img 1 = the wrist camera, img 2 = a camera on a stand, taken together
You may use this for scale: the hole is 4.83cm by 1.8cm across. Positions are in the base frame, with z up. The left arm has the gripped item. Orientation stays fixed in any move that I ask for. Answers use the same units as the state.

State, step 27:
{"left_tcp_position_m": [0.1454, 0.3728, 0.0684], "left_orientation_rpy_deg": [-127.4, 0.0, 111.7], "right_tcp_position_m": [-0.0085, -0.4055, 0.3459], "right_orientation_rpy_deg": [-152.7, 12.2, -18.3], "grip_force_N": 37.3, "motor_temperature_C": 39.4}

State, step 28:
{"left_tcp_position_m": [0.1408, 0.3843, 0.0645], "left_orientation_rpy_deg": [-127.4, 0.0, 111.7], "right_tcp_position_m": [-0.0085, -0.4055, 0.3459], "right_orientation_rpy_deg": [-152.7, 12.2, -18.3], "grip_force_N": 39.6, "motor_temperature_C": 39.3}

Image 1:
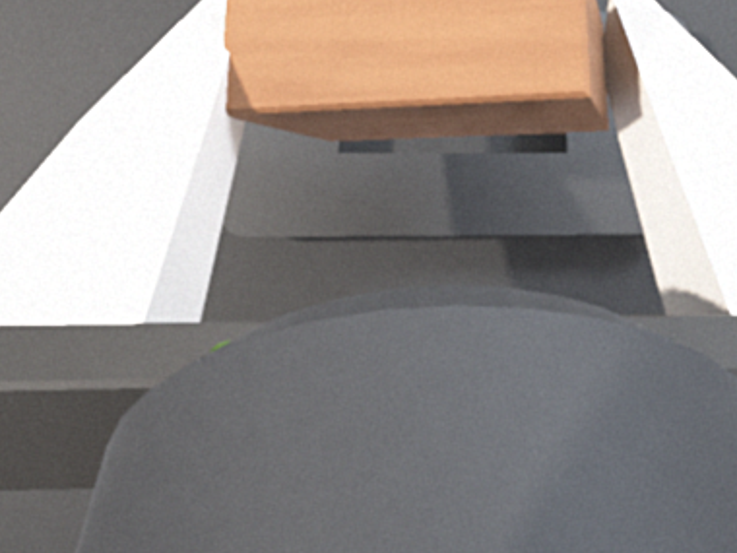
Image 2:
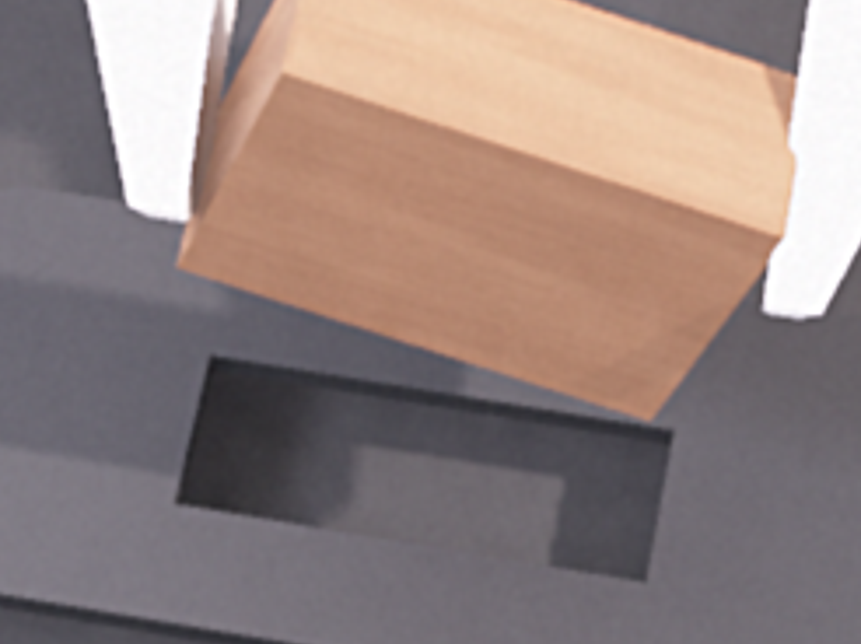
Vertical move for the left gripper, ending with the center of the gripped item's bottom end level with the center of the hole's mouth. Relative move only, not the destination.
[0.0000, 0.0000, -0.0355]
